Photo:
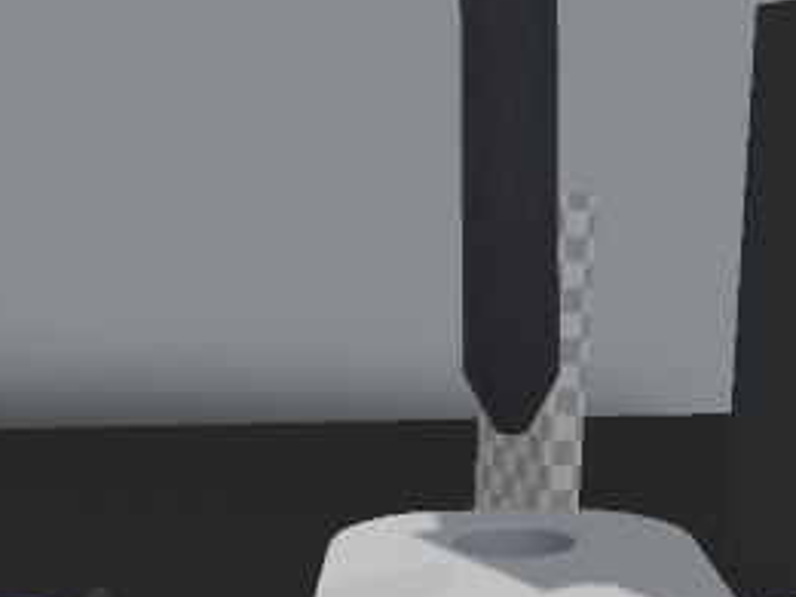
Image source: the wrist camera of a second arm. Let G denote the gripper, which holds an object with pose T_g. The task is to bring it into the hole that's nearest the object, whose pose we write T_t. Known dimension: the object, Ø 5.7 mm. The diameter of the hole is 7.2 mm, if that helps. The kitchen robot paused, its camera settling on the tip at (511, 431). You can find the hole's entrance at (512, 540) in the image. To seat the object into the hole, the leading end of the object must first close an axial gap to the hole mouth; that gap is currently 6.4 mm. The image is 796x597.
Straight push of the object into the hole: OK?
Yes. It's lined up and straight, so guide it straight in.
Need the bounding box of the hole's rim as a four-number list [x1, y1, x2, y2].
[451, 524, 573, 557]
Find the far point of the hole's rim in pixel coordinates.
(512, 524)
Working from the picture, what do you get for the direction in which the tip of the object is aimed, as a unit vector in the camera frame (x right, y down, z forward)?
[0.01, 1.00, 0.02]
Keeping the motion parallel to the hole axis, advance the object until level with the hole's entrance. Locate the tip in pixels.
(512, 540)
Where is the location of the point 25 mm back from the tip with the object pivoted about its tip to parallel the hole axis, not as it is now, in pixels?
(508, 5)
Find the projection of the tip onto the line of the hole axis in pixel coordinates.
(511, 431)
